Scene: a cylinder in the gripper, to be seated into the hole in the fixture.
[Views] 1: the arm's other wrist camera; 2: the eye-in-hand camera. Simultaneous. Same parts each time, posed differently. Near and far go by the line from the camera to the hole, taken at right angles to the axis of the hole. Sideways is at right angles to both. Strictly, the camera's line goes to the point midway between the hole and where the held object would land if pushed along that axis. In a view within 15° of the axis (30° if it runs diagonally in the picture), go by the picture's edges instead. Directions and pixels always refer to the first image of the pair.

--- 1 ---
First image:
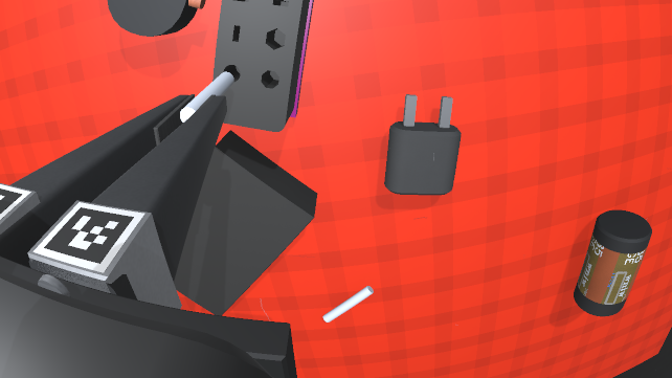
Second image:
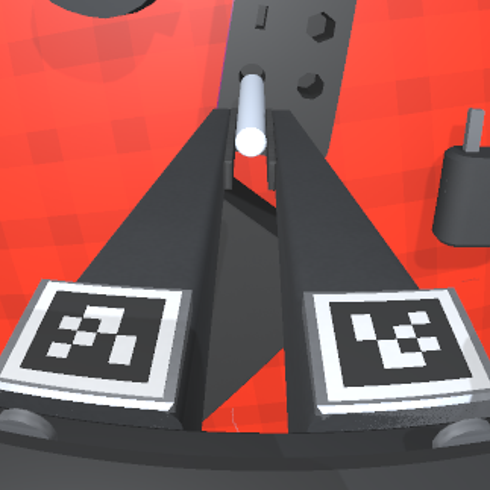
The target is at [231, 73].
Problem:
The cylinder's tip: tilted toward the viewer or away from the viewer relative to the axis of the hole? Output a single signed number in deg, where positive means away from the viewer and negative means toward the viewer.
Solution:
-3.4
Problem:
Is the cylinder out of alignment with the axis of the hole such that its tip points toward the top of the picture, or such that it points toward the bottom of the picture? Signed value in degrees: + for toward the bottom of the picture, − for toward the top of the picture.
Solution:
-5.8
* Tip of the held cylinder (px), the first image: [226, 79]
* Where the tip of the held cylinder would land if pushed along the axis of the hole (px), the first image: [231, 76]

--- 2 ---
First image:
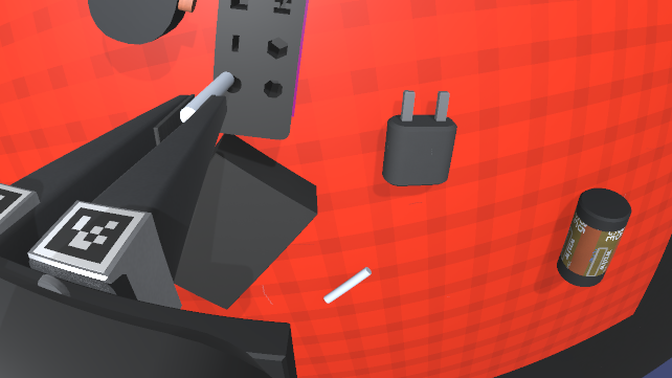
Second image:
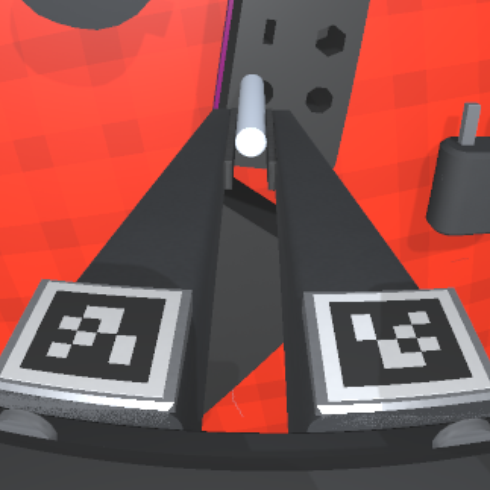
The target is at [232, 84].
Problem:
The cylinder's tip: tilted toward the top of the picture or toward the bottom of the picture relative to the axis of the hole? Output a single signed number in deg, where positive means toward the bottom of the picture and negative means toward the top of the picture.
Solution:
0.3
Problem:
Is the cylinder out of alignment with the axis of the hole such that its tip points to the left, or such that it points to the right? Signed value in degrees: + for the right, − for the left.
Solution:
5.4
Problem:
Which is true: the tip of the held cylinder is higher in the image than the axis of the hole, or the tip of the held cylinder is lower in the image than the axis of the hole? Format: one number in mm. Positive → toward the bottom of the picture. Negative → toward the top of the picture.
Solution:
-3
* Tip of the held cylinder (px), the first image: [226, 79]
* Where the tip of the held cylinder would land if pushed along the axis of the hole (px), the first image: [227, 78]

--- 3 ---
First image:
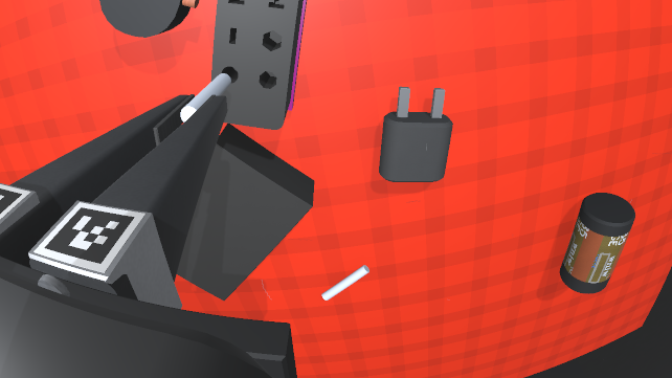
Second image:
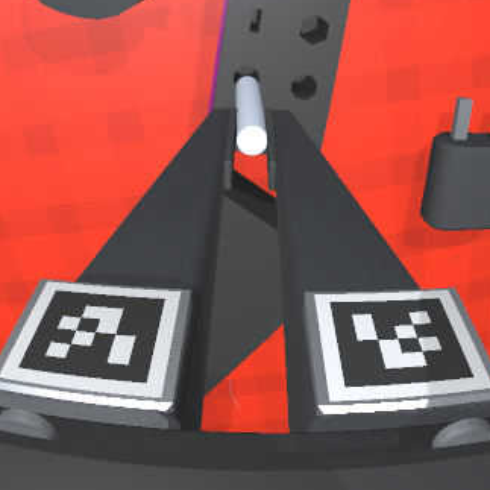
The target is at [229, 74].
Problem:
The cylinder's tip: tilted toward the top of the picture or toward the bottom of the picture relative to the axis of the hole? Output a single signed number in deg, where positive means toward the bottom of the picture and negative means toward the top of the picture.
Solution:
0.0
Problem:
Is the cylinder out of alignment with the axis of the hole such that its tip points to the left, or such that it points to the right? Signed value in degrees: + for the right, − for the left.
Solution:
0.0
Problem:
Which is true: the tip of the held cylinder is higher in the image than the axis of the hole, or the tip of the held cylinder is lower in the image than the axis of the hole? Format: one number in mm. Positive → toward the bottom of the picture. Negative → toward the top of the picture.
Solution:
0
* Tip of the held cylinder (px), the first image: [223, 80]
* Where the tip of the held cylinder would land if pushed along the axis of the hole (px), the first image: [229, 74]

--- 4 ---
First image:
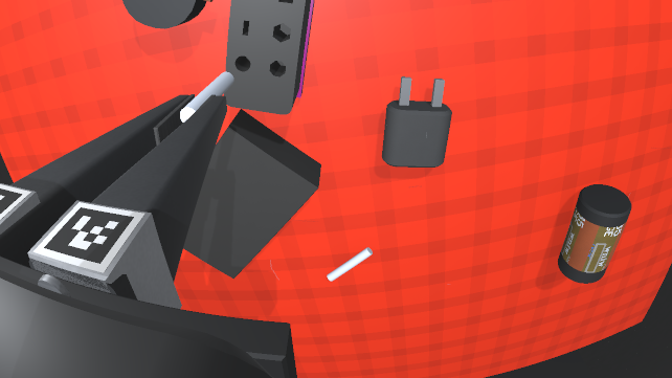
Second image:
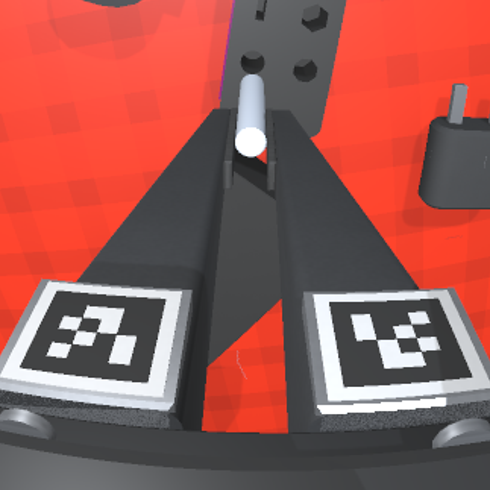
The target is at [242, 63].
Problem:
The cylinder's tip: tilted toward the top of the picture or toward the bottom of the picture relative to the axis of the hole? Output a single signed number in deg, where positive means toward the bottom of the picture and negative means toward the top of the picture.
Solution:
0.0
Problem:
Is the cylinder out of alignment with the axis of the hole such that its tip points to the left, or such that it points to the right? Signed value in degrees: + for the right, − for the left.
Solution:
0.0
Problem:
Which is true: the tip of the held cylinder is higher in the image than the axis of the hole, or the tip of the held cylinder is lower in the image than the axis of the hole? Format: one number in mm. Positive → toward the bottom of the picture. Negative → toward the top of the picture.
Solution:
0
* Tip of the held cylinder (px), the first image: [226, 79]
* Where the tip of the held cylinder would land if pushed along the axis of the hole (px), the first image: [242, 63]

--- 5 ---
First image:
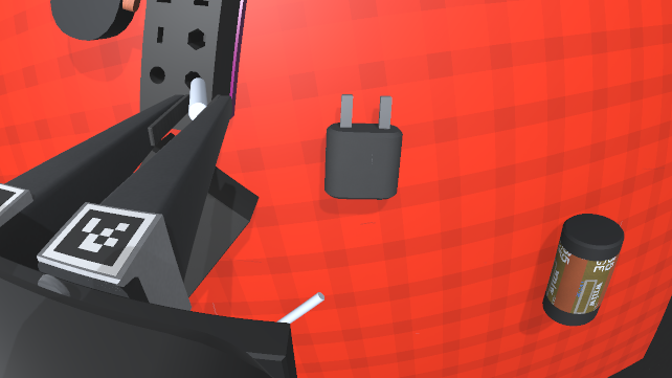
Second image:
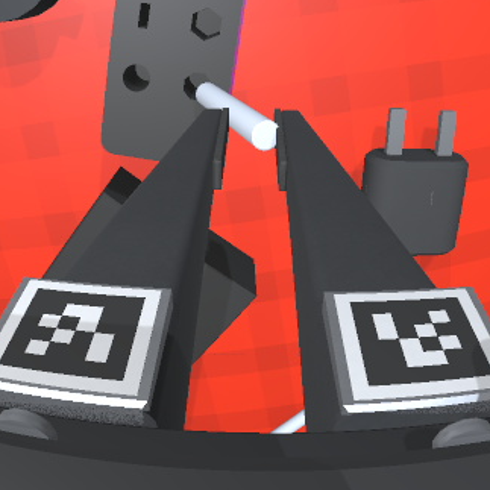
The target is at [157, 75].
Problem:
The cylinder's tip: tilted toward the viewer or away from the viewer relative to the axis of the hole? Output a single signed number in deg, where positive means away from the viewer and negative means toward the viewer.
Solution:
17.9
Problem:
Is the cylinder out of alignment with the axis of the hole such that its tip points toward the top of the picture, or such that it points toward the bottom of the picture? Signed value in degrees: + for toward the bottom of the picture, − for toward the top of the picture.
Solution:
-9.1
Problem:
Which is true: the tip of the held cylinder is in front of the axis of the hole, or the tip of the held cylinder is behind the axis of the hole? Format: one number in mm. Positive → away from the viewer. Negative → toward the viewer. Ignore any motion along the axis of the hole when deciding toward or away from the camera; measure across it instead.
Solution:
-19
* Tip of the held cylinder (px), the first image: [198, 85]
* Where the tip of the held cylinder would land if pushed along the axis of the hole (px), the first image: [199, 84]

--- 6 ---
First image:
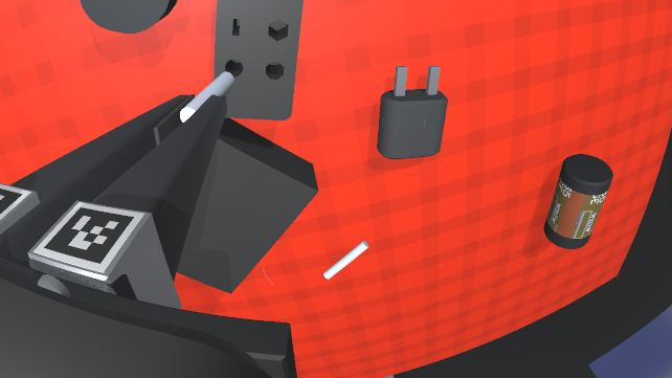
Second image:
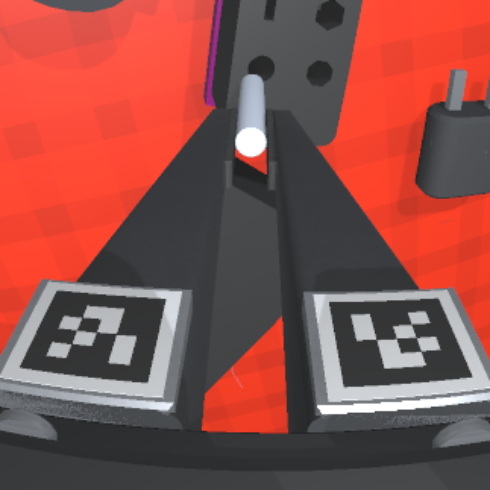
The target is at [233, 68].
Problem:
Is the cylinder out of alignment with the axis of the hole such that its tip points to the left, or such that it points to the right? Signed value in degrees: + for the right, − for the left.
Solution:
11.2
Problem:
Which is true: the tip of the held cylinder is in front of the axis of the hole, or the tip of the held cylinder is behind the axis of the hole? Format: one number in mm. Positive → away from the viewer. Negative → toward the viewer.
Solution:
5
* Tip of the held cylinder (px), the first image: [226, 79]
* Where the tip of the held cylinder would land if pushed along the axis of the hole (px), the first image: [227, 76]
